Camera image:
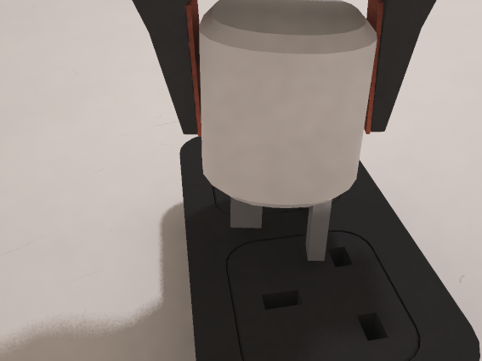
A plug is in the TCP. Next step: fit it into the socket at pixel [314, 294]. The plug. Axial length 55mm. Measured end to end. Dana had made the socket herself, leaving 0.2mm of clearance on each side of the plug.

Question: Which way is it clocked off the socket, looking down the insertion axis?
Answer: Clockwise
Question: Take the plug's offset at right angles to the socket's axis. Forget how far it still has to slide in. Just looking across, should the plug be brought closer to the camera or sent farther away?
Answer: closer
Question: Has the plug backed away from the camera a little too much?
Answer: Yes
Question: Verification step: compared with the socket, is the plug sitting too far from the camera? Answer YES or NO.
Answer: YES
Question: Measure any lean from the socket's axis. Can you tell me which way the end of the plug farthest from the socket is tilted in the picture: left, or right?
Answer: Right
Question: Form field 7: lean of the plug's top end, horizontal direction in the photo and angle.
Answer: Right, 3°
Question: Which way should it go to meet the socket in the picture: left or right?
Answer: Right
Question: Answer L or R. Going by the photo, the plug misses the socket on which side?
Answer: L
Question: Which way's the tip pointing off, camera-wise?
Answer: Toward the camera.
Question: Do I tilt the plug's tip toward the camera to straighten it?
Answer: No.
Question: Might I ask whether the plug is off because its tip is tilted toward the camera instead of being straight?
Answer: Yes
